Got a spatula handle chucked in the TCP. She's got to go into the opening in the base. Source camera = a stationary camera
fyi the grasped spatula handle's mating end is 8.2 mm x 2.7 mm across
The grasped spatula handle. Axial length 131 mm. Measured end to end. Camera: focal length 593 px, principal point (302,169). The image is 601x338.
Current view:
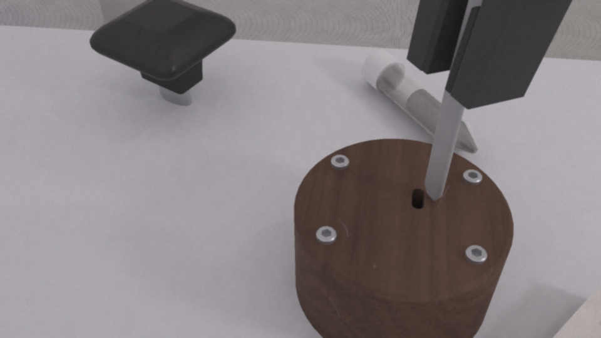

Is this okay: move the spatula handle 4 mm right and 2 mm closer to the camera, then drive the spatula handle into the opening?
No. That move goes the wrong way. Swing the spatula handle's upper end 6 deg farther from the camera, pivoting on its leading end. Roll it 39 deg clockwise, as seen from its upper end. Shift the spatula handle 4 mm left and 2 mm closer to the camera. Then guide it straight in.
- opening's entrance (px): (418,198)
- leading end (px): (431,195)
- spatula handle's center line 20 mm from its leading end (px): (440,157)
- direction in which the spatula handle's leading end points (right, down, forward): [0.02, 0.65, 0.76]
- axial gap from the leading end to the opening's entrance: 0 mm
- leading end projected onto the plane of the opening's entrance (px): (431,196)
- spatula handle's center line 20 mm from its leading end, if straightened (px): (440,153)
